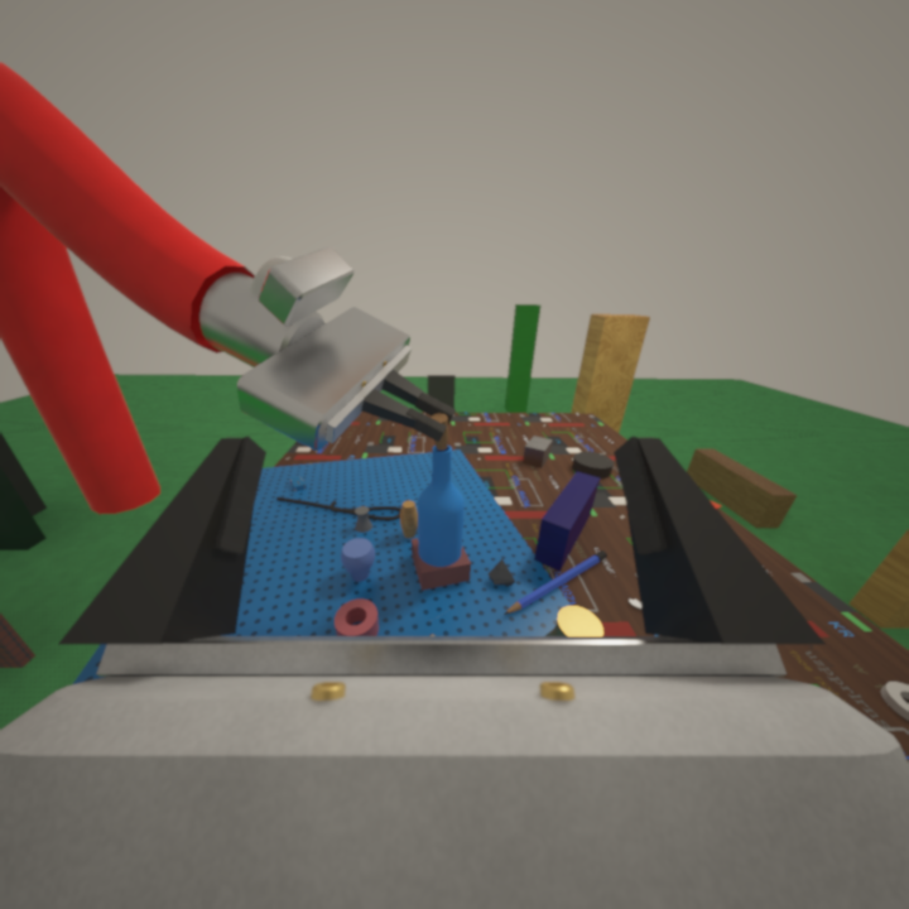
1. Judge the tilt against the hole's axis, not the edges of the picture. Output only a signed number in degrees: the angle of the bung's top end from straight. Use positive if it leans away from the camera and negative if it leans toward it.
-14
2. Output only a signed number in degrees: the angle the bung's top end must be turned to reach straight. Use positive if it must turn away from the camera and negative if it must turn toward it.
14
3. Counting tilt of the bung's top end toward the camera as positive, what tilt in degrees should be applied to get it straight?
-14°
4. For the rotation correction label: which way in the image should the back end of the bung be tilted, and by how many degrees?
Right, 6°
